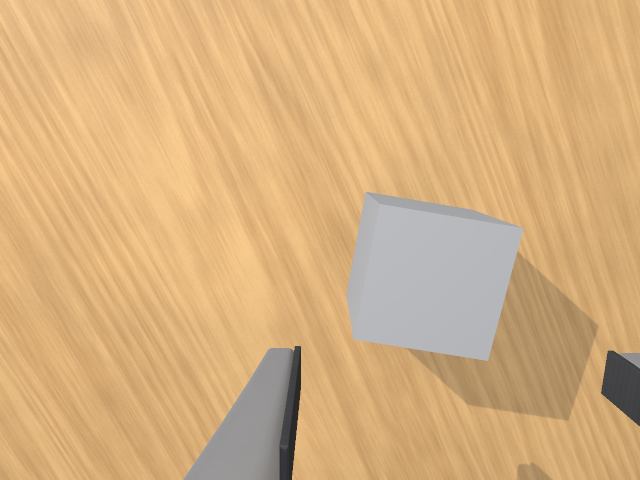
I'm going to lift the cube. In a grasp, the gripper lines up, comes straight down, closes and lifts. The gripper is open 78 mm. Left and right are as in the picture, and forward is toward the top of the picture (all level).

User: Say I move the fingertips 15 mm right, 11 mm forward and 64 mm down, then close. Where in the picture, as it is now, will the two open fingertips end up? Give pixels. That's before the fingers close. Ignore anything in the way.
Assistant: [346, 262] and [540, 265]

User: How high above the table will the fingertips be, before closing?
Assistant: 24 mm

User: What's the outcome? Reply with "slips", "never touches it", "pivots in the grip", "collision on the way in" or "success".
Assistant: success
